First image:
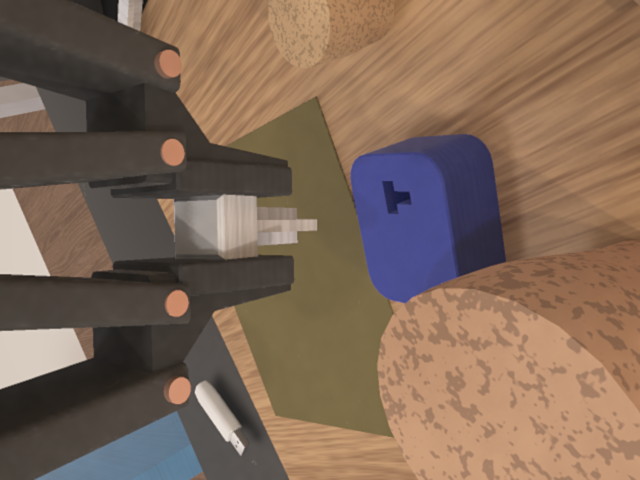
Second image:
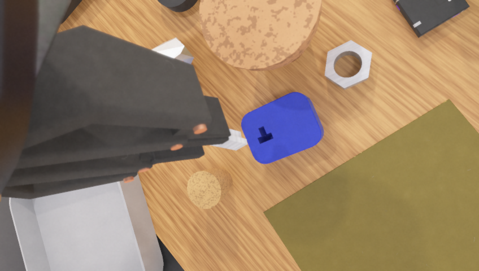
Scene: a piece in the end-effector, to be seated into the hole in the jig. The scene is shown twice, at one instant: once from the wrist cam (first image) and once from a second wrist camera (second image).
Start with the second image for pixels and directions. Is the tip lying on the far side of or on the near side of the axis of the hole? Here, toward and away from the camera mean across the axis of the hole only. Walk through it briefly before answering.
The second image: tip at [240, 140], hole at [263, 134]
The first image: tip at [301, 225], hole at [397, 197]
Let g be the gap along the axis, d the offset away from the second image's camera, and s the offset downward in the second image
s ≈ 0.4 mm
In the second image it looks 13.4 mm out along the axis: 0.28 g + 0.96 d = 13.4
In the first image it looks 25.2 mm out along the axis: 0.72 g - 0.33 d + 0.61 s = 25.2
Solving: g = 36.2 mm, d = 3.4 mm
So: far side
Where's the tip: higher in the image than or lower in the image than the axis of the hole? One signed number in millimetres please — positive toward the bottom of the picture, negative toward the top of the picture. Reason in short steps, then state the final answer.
Tip at [240, 140], hole at [263, 134]
Gap along the axis ≈ 36.3 mm
Pushed straight in, it lands at [259, 135]
Its miss has a component of 0.6 px toward the bottom of the picture
Scale that way ≈ 1.48 px/mm
Offset = 0.6 / 1.48 = 0.4 mm
So: 0.4
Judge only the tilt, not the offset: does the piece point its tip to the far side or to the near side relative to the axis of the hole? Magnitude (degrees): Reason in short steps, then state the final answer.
Tip at [240, 140]
10 mm back along its center line: [226, 136]
If it were straight, that would be at [233, 141]
The difference has a component of 6.4 px to the far side
At about 1.75 px/mm, that's 6.4 / 1.75 = 3.7 mm
Its tail end leans asin(3.7 / 10) = 22° that way, so its tip points to the near side
So: near side, 22°
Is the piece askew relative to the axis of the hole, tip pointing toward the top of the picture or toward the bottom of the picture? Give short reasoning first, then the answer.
Tip at [240, 140]
10 mm back along its center line: [226, 136]
If it were straight, that would be at [233, 141]
The difference has a component of 6.0 px toward the top of the picture
At about 1.9 px/mm, that's 6.0 / 1.9 = 3.2 mm
Its tail end leans asin(3.2 / 10) = 19° that way, so its tip points toward the bottom of the picture
So: down
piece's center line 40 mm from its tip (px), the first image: [202, 227]
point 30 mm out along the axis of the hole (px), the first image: [321, 230]
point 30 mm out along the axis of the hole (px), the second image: [249, 137]
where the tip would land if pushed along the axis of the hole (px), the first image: [396, 186]
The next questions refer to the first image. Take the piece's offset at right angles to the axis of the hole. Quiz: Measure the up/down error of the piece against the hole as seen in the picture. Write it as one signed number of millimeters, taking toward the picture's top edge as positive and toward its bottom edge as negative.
+3.2 mm
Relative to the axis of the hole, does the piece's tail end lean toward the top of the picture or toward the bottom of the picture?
up
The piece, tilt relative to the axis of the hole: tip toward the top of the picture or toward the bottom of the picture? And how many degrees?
down, 10°
